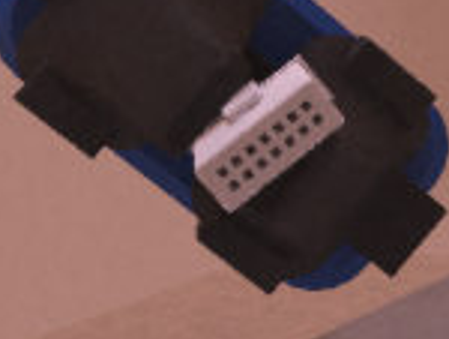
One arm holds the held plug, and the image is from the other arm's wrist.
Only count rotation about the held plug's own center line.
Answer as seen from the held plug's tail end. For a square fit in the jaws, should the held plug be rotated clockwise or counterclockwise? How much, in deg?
clockwise, 11°

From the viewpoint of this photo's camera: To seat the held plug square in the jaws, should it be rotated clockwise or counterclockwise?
counterclockwise

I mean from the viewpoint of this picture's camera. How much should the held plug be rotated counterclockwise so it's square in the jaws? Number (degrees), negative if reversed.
11

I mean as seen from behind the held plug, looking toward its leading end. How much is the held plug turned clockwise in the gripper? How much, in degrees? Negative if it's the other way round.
-11
